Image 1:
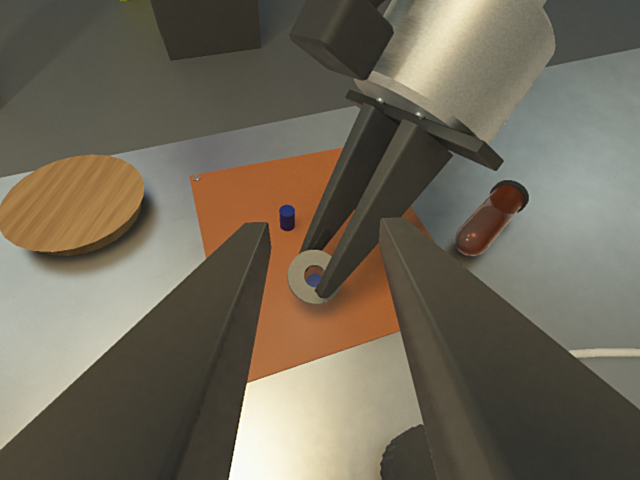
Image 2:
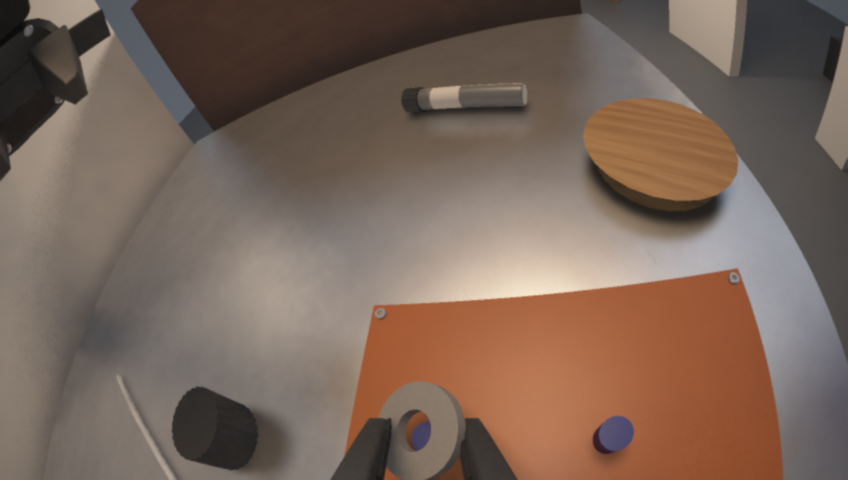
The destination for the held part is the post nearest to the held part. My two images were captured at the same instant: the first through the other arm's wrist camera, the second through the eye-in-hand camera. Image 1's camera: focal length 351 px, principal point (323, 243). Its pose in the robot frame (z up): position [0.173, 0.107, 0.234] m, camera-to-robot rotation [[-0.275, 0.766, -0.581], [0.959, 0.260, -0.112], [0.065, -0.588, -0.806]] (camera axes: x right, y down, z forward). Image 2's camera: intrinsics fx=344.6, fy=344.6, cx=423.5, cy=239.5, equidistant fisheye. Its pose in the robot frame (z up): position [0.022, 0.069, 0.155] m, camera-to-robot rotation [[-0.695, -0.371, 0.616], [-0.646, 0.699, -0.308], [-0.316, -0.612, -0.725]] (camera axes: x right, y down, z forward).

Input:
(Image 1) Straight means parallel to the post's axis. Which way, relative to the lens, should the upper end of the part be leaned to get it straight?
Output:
Away from the lens

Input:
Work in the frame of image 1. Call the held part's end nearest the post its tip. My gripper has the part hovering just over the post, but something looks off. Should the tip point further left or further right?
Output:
Further right.

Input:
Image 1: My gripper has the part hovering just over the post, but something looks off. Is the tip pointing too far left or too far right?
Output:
Too far left.

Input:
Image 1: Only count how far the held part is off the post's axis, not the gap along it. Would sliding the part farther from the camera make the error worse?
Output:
No

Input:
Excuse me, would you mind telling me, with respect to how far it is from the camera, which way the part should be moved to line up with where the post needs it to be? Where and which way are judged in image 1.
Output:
Farther from the camera

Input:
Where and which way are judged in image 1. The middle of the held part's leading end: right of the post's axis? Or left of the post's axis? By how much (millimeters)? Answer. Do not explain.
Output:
left, 1 mm
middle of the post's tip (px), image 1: (315, 281)
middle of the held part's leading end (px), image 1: (313, 277)
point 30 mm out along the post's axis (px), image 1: (317, 255)
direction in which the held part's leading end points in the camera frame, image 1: [-0.23, 0.32, 0.92]
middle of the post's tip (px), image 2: (427, 437)
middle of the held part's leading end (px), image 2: (422, 431)
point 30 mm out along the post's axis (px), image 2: (393, 424)
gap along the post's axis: 6 mm
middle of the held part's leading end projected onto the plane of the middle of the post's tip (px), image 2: (427, 434)
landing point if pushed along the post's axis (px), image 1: (313, 282)
